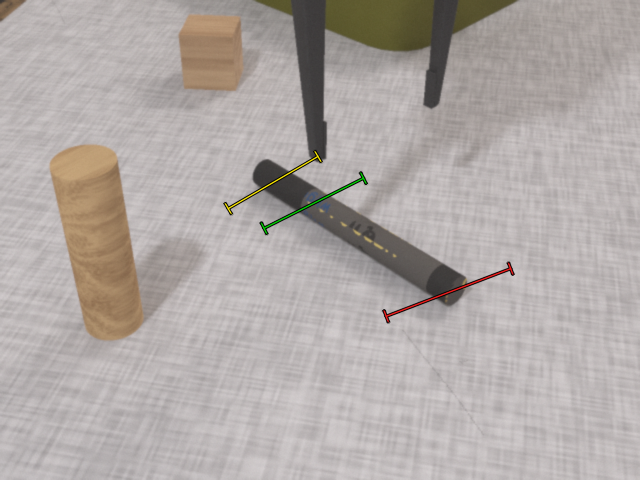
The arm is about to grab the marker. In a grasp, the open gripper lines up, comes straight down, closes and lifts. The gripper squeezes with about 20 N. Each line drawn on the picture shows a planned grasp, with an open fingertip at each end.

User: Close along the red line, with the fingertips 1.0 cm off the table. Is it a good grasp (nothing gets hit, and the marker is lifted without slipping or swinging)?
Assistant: No
